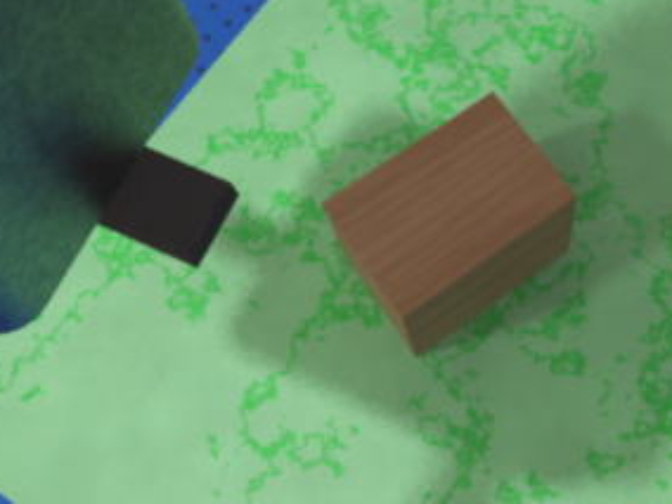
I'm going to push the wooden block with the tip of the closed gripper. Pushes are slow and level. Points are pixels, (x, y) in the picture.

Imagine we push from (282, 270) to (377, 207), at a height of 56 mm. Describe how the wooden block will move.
It slides, and turns clockwise by about 5° (seen from above).
